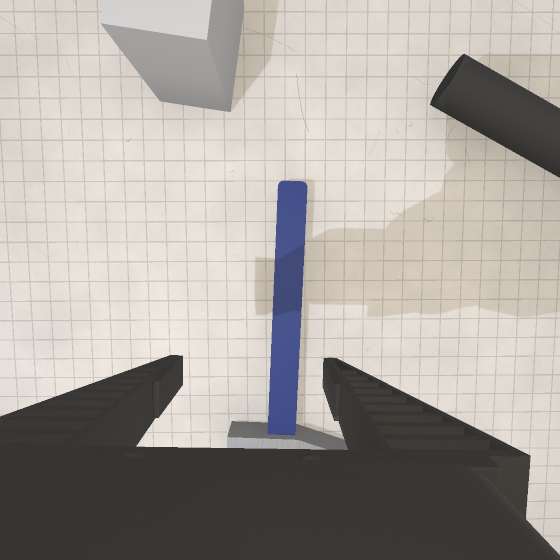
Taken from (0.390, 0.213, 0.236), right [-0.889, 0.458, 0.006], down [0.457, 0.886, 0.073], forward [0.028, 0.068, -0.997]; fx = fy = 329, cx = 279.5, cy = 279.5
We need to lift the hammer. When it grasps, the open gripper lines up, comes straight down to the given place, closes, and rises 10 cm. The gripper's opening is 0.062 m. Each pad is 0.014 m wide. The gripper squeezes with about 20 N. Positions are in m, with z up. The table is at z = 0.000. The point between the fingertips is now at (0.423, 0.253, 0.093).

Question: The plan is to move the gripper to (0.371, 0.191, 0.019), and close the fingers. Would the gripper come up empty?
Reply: Yes.

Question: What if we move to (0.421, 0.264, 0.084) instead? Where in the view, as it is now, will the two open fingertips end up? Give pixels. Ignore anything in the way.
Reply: (204, 381) and (334, 383)

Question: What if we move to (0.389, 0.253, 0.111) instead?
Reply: (246, 347) and (406, 349)
